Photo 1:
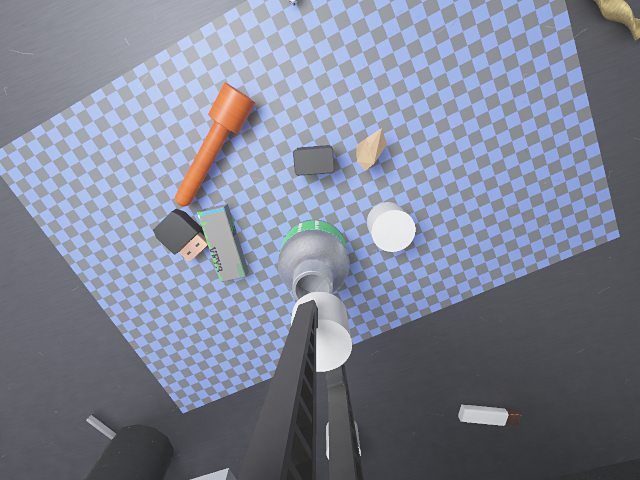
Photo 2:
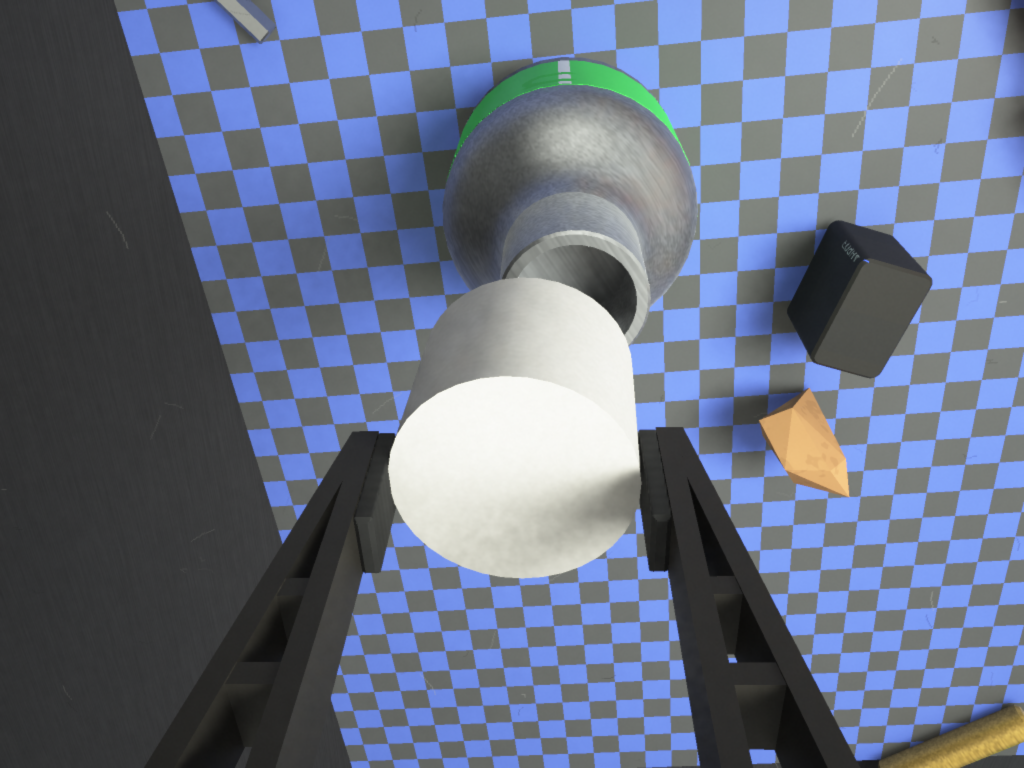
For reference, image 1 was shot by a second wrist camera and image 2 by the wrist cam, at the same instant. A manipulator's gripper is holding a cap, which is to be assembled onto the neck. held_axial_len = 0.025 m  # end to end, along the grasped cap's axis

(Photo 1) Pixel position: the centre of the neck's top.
[312, 290]
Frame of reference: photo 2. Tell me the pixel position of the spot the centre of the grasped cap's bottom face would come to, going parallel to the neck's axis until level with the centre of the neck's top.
[529, 313]
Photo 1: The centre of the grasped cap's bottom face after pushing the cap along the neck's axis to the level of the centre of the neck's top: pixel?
[319, 299]
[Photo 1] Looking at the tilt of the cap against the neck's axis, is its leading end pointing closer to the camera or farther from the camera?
Closer
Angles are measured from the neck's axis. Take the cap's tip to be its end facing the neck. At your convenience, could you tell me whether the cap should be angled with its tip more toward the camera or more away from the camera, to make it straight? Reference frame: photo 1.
Away
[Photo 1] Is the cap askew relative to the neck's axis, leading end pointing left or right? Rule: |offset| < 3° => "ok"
ok
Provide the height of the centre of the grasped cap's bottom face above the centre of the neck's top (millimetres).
17.8
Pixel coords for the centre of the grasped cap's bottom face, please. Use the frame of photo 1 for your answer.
[319, 315]
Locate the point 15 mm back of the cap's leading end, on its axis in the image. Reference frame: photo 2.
[519, 434]
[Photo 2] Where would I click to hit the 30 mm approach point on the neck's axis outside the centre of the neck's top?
[579, 409]
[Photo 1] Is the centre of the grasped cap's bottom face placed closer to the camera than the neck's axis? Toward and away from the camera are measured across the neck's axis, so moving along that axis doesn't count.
No
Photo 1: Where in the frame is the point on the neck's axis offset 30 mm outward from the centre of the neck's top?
[310, 318]
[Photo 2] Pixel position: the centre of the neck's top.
[573, 303]
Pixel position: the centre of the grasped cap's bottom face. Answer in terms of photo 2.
[527, 372]
